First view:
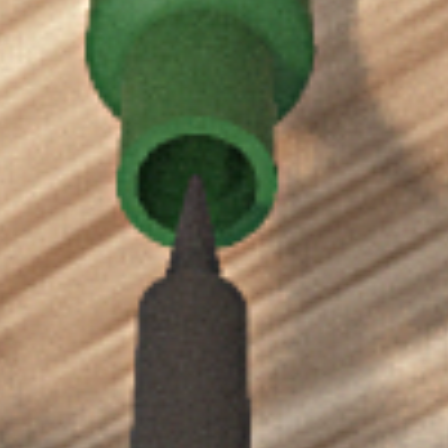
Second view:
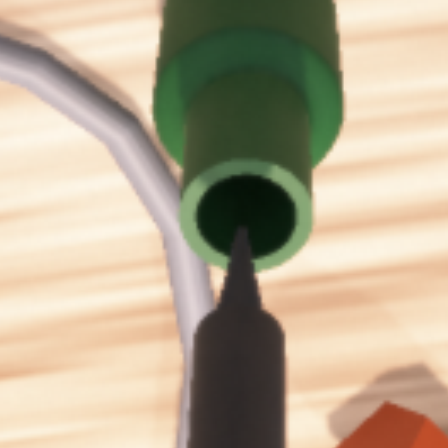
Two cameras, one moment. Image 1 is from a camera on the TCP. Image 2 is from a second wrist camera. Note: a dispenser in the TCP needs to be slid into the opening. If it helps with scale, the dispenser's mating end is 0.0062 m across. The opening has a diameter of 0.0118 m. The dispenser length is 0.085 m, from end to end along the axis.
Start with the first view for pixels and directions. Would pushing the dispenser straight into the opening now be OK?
Yes. It's lined up and straight, so push it straight in.
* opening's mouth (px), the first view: [196, 185]
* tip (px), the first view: [195, 180]
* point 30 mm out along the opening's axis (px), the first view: [192, 374]
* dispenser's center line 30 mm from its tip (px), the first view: [191, 370]
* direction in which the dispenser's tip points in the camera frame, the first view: [0.00, -0.68, 0.74]
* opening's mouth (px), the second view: [246, 217]
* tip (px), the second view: [241, 231]
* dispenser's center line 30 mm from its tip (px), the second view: [238, 386]
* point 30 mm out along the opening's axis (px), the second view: [243, 370]
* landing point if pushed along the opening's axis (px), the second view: [241, 226]
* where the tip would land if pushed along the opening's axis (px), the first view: [196, 174]
